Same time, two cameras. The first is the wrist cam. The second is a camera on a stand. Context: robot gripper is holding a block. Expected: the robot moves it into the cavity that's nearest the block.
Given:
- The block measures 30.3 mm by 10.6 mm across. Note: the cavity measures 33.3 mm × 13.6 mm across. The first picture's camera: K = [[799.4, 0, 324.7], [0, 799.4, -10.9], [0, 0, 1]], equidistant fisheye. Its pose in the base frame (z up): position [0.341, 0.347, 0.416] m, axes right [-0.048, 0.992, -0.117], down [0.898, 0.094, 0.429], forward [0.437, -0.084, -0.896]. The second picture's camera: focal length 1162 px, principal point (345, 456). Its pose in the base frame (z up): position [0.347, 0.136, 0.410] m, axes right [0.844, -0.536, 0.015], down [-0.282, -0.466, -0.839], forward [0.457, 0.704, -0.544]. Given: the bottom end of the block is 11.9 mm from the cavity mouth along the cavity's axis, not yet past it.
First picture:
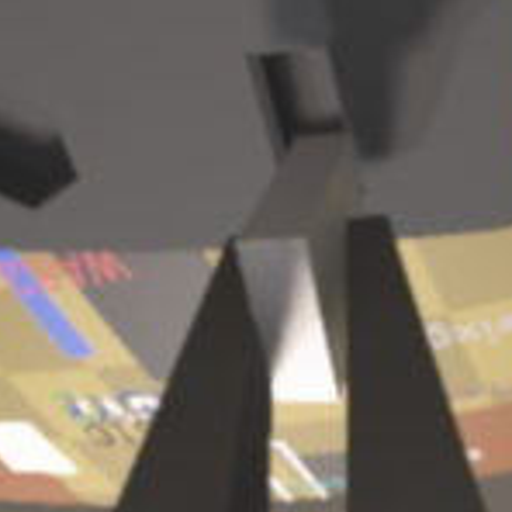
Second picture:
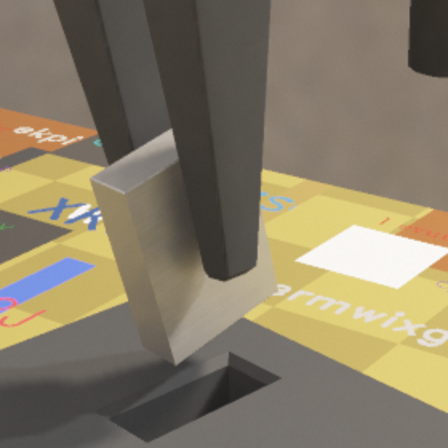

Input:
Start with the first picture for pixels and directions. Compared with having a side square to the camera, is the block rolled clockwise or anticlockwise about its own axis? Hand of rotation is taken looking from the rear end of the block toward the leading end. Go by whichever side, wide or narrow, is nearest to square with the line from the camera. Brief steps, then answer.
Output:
Across its leading end, its midline runs from (310, 206) to (363, 203)
Square to the camera, that would run from (311, 195) to (362, 214)
So it's rolled about 28° anticlockwise
Final answer: Anticlockwise
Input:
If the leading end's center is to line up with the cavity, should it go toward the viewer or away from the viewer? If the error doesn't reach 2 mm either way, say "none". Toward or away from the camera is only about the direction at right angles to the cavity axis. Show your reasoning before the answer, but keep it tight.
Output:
The first picture: leading end at (336, 205), cavity at (308, 126)
The second picture: leading end at (212, 319), cavity at (190, 394)
Let g be the gap along the axis, d the offset away from the first picture's camera, and s the offset to the right in the first picture
s ≈ 8.5 mm
In the first picture it looks 13.8 mm out along the axis: 0.59 g + 0.81 d - 0.04 s = 13.8
In the second picture it looks 15.7 mm out along the axis: 0.87 g + 0.16 d + 0.47 s = 15.7
Solving: g = 11.8 mm, d = 8.8 mm
Final answer: Toward
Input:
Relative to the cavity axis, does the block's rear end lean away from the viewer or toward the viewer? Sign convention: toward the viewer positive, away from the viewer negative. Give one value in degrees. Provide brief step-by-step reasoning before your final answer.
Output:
If it were straight, the block would be seen about 41° from end-on
It's seen about 29° from end-on
Its rear end leans 41 - 29 = 12° toward the viewer, so its leading end points away from the viewer
Final answer: +12
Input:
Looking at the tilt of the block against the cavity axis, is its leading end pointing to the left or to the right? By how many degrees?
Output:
Right, 6 degrees
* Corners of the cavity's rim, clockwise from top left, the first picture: (256, 59), (325, 51), (355, 187), (293, 192)
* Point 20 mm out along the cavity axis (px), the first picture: (293, 189)
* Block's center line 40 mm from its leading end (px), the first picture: (290, 323)
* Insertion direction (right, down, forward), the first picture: [0.12, -0.43, 0.90]
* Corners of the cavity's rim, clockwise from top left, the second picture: (106, 411), (227, 357), (269, 378), (148, 435)
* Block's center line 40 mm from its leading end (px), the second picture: (168, 152)
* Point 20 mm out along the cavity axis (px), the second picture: (184, 308)
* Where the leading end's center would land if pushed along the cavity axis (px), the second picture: (214, 368)
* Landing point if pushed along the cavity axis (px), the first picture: (342, 168)
